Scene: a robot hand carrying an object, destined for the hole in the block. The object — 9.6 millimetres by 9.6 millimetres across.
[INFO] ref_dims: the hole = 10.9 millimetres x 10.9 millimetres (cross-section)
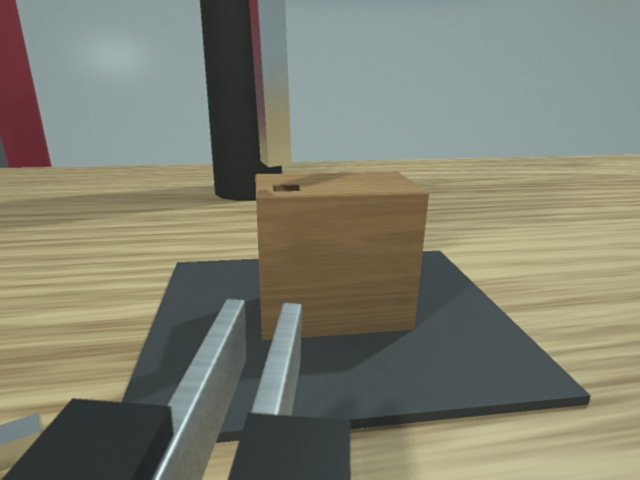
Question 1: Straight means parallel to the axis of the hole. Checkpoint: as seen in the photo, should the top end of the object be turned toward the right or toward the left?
right

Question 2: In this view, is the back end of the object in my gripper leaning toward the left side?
Yes

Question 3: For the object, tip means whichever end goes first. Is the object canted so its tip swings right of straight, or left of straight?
Right

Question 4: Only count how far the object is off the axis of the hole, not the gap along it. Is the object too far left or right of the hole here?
left

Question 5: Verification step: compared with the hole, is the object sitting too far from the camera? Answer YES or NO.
NO

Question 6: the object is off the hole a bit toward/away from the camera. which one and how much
toward, 4 mm

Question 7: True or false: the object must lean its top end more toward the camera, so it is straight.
False

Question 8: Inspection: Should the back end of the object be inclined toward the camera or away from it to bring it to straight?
The back end should be inclined 4° away from the camera.
